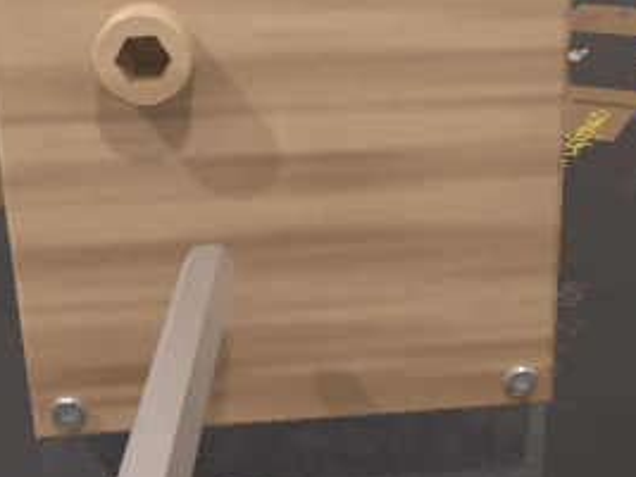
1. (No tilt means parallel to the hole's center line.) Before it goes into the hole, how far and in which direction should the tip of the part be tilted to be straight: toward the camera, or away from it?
2.7° away from the camera

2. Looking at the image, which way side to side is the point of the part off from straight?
Right

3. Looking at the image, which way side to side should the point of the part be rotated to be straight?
Left

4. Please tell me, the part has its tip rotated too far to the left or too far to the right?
Too far to the right.

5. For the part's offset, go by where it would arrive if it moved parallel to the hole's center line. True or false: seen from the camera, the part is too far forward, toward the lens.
False

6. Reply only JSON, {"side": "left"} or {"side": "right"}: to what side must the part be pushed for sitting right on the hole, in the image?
{"side": "left"}
